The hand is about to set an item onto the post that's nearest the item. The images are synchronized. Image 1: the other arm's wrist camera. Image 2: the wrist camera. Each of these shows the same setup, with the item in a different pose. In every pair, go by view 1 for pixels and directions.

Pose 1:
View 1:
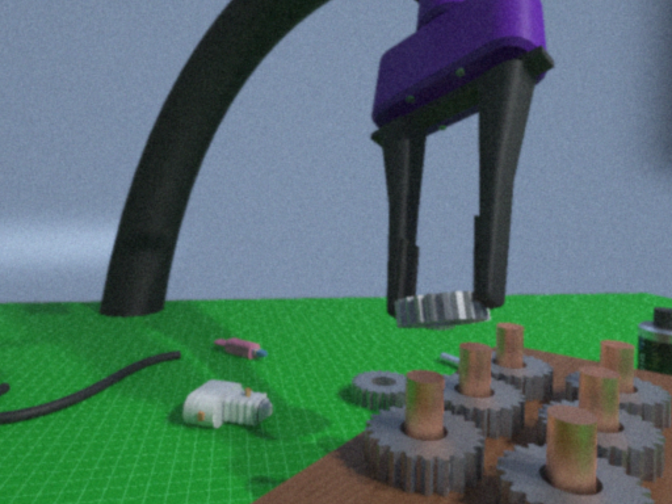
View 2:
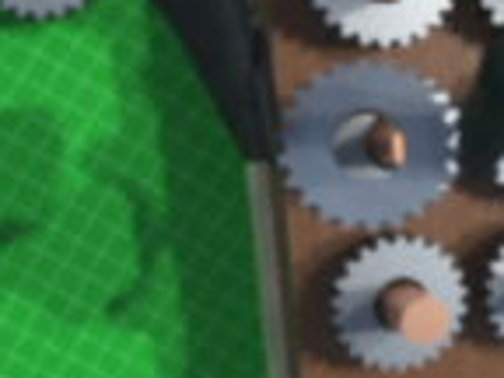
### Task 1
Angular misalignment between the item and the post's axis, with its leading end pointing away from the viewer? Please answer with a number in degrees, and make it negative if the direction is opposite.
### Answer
-17
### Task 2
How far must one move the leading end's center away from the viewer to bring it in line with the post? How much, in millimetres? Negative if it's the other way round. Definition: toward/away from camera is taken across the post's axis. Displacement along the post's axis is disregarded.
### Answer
-6
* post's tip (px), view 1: (475, 346)
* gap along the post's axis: 7 mm

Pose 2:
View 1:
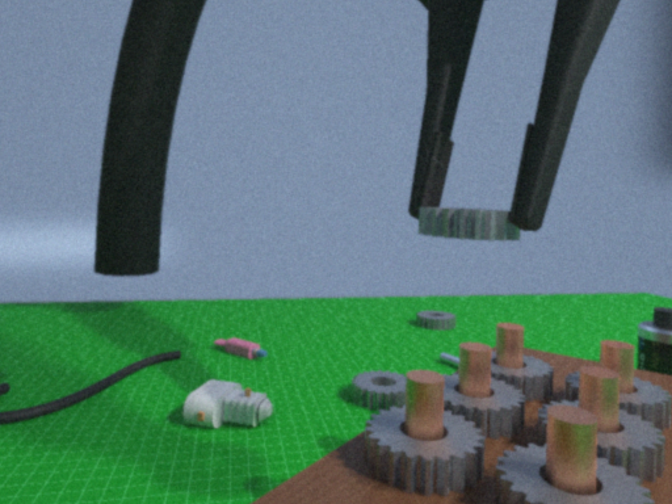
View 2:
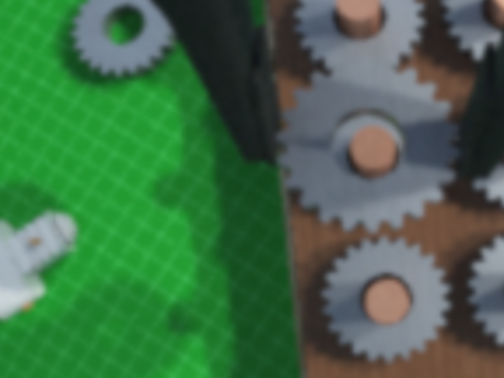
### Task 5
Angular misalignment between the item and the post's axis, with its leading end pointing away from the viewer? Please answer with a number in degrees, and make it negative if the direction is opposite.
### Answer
1
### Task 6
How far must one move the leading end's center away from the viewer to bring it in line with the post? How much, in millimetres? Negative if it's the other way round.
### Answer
6
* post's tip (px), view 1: (475, 346)
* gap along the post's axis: 47 mm

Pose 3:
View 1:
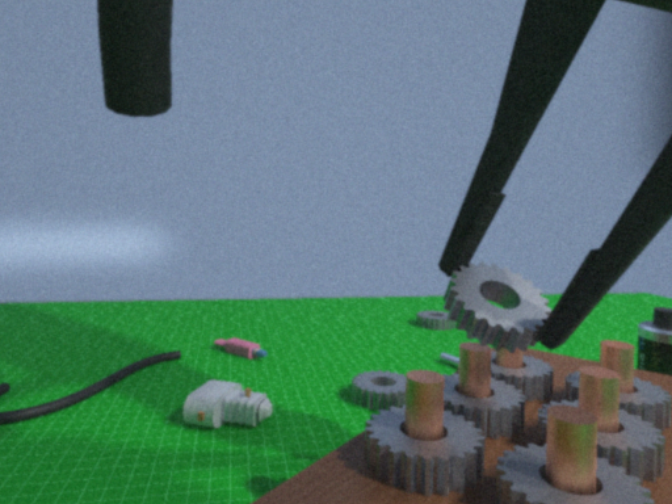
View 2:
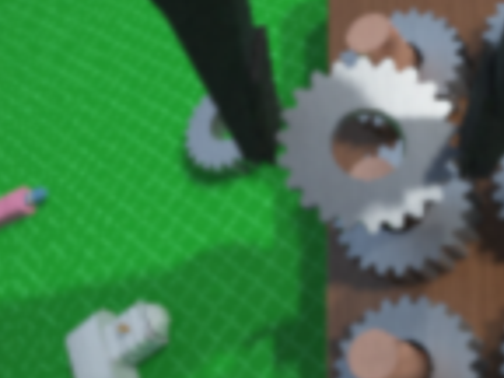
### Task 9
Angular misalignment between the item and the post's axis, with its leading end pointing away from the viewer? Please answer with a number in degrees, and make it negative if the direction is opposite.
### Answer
29
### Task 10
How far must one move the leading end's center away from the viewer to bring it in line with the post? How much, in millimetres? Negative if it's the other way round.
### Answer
2
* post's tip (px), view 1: (475, 346)
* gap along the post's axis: 15 mm

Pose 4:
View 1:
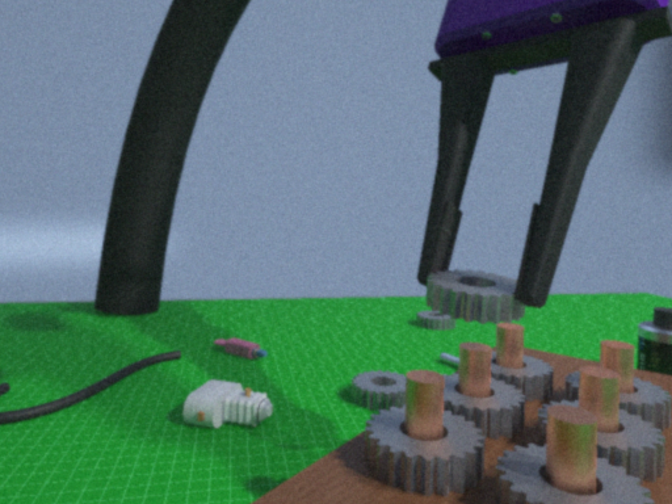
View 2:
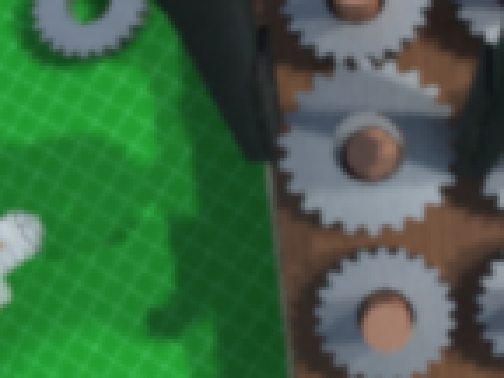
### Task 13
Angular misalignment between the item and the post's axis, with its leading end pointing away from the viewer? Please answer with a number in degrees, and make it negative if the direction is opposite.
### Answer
6
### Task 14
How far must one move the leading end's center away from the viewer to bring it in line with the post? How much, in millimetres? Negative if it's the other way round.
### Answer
-2
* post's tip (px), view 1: (475, 346)
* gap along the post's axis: 16 mm
